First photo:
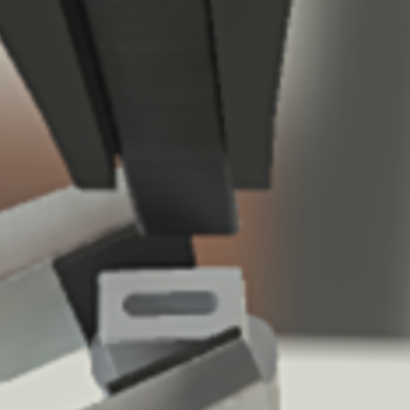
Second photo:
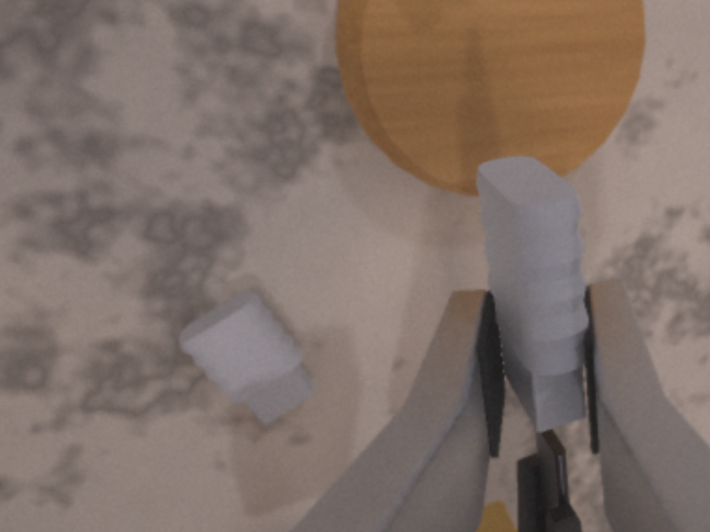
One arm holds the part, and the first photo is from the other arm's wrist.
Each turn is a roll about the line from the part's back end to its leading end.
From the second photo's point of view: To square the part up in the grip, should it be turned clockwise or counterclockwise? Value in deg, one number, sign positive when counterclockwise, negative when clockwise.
-22.3

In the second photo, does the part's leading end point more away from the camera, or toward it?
away

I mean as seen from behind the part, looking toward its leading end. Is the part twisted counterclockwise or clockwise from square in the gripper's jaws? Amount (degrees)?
counterclockwise, 22.3°

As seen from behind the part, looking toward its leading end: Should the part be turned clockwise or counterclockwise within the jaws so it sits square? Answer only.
clockwise
